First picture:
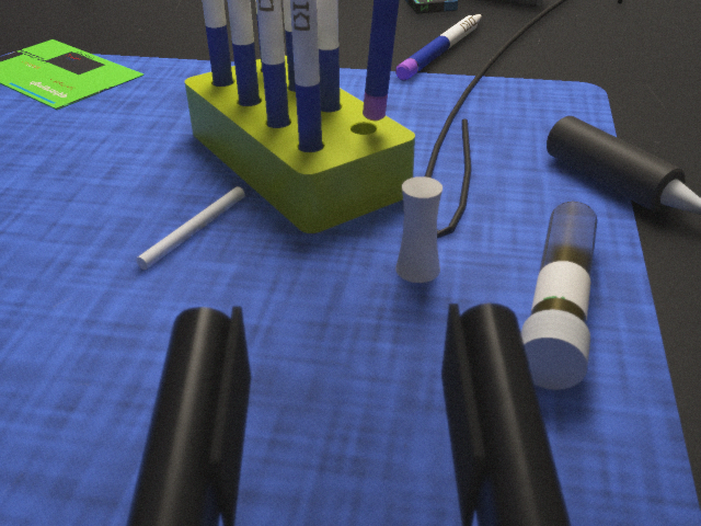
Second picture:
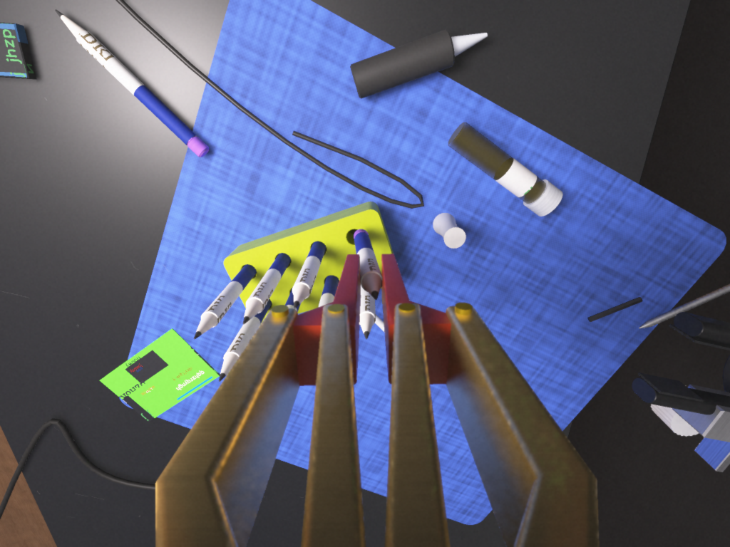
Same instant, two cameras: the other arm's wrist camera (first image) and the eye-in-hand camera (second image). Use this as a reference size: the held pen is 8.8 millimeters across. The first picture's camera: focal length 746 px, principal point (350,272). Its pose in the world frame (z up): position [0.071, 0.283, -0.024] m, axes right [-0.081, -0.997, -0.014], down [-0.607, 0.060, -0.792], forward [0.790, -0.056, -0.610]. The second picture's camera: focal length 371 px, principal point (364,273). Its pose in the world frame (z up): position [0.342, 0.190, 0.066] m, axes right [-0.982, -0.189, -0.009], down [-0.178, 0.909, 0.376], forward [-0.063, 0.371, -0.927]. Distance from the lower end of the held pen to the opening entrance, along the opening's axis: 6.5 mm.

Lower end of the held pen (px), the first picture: (373,116)
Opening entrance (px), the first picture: (363,128)
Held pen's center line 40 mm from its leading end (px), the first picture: (385,14)
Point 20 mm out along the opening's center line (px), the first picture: (363,79)
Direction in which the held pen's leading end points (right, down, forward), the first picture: [-0.08, 0.76, 0.64]
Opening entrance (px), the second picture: (354,237)
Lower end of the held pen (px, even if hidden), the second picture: (361,235)
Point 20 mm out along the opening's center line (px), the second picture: (353,247)
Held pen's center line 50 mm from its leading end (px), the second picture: (366,257)
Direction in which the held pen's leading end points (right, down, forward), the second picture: [-0.06, -0.30, 0.95]
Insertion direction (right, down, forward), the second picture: [0.01, -0.38, 0.93]
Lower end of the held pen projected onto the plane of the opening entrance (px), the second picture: (361,232)
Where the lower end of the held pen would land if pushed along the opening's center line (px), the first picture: (373,131)
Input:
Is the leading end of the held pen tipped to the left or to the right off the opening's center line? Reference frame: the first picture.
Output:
Left
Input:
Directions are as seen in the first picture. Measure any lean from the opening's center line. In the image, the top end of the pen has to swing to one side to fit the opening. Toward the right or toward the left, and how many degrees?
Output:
Toward the left, 5°
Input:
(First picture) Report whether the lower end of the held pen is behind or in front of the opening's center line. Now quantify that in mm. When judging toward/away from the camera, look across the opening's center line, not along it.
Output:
In front, 3.1 mm
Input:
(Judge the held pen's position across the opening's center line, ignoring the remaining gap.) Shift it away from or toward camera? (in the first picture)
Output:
Away
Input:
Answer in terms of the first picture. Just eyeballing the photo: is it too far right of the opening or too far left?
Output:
It's too far right.
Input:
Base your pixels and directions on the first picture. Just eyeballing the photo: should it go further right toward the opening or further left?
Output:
It should go further left.
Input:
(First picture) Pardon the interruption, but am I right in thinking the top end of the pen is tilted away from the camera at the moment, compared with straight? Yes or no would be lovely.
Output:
No
